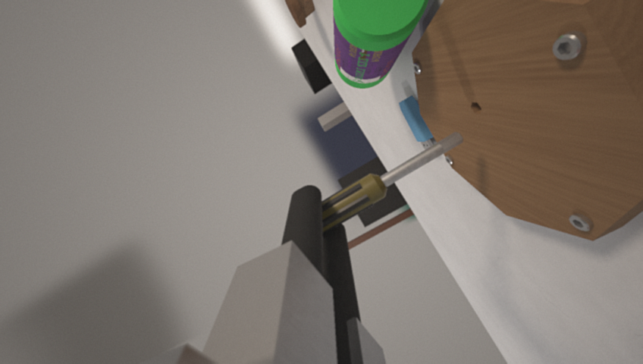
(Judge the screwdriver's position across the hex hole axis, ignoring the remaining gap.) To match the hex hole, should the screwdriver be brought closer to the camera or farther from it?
Closer
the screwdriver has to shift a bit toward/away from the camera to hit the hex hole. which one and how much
toward, 4.4 mm
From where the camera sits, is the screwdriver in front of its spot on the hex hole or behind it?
behind
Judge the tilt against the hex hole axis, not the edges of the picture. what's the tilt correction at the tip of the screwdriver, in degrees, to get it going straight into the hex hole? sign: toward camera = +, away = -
-4°
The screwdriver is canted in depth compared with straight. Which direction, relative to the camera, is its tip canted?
Toward the camera
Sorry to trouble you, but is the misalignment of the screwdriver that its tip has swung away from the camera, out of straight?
No
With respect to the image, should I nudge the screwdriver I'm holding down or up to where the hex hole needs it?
up
